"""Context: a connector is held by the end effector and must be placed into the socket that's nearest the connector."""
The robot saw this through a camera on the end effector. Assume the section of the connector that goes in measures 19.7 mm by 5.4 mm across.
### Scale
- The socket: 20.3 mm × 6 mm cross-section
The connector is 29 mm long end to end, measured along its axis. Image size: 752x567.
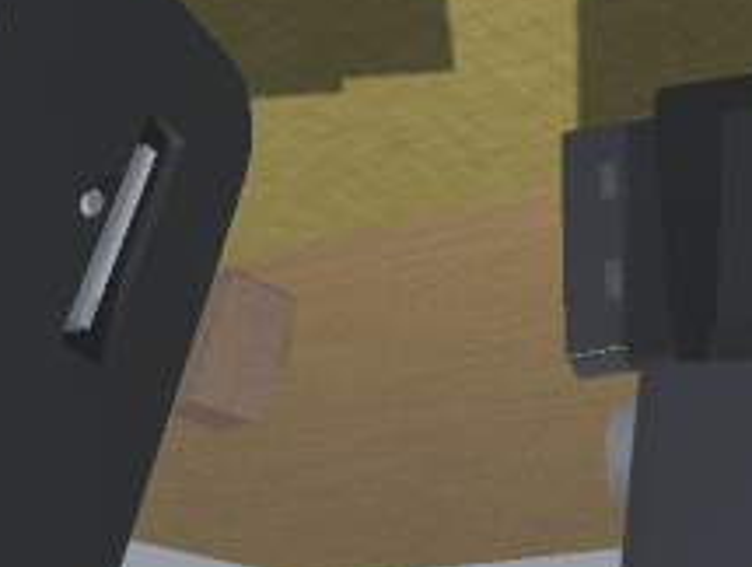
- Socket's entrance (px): [127, 232]
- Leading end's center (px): [568, 250]
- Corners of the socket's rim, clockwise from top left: [151, 109], [184, 141], [101, 366], [59, 341]
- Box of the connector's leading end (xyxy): [559, 131, 578, 382]
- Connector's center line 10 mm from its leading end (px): [686, 230]
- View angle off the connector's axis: 80°
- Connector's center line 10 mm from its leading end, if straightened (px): [686, 244]
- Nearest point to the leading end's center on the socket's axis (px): [561, 209]
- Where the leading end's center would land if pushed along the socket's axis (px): [139, 271]

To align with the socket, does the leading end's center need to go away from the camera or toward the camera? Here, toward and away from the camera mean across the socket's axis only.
Toward

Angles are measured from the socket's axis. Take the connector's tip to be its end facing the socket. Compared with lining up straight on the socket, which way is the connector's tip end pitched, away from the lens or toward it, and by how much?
Toward the lens, 5°

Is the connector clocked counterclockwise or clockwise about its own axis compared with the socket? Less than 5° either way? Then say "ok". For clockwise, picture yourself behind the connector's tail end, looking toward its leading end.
ok

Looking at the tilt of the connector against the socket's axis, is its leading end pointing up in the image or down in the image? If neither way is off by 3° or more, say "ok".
Down
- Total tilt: 8°
